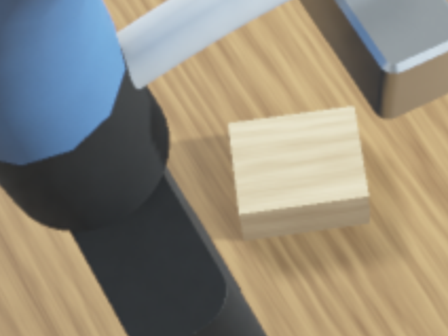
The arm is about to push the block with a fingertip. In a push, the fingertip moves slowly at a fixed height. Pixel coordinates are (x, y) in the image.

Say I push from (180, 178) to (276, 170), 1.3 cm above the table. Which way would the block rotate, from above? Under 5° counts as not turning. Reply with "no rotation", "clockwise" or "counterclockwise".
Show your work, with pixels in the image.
In the image, it goes mostly right.
The center of mass is at (299, 173). Projected to the push's height, it's at (298, 168).
The push's line passes through the center of mass.
Pushing right, through the center of mass, slides it with almost no turn.
Answer: no rotation
